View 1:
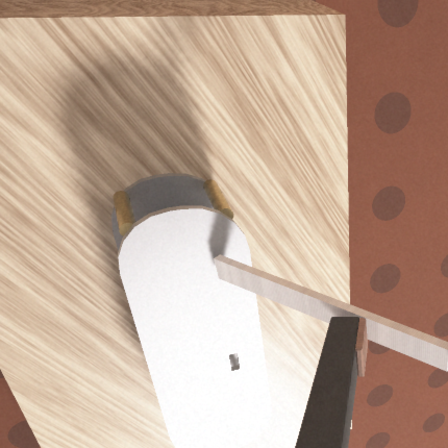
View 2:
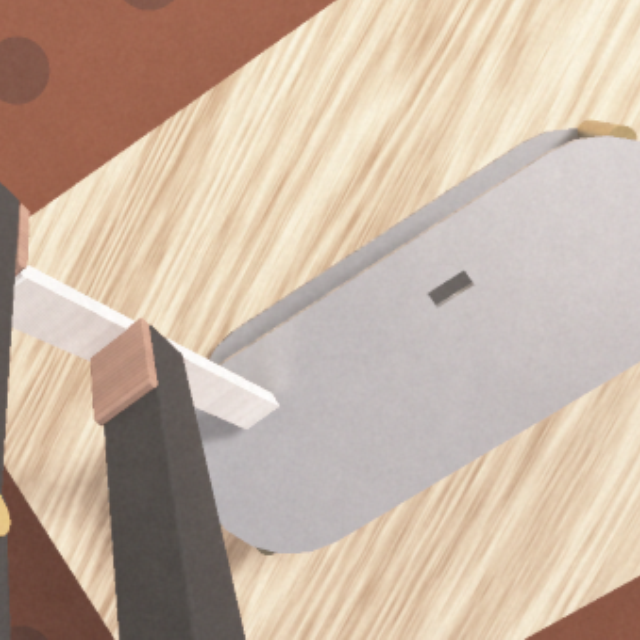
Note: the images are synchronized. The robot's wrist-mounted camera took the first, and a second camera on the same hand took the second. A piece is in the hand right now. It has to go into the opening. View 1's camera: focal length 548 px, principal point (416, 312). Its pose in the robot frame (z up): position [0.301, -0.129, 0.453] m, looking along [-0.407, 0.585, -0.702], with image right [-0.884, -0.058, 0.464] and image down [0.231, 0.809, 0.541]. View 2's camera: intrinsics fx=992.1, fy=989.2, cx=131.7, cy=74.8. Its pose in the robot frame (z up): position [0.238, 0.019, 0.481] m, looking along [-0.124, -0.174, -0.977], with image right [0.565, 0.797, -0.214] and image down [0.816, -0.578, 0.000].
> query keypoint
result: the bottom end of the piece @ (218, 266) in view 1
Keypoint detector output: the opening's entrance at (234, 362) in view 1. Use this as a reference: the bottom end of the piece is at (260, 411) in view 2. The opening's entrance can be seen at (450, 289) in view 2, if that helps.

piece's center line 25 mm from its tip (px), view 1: (277, 289)
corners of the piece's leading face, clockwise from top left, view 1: (212, 258), (219, 254), (224, 274), (217, 278)
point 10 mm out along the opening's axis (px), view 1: (240, 378)
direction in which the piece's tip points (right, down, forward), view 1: [-0.87, -0.32, 0.37]
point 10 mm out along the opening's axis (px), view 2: (456, 301)
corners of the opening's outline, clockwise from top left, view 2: (426, 293), (464, 270), (474, 284), (436, 308)
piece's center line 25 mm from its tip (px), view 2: (203, 384)
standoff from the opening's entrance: 2.3 mm
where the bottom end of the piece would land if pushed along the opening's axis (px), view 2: (261, 407)
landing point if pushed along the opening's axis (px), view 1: (217, 263)
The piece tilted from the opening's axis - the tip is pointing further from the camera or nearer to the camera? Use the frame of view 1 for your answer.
nearer
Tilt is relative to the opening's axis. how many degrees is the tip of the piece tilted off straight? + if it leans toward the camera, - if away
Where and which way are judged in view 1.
+6°
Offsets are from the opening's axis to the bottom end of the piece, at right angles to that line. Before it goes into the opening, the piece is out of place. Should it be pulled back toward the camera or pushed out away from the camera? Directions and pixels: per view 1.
Pushed out
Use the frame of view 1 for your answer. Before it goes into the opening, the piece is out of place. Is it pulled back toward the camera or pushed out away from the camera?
Pulled back
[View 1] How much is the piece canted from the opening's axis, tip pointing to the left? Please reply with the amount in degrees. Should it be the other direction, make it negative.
+33
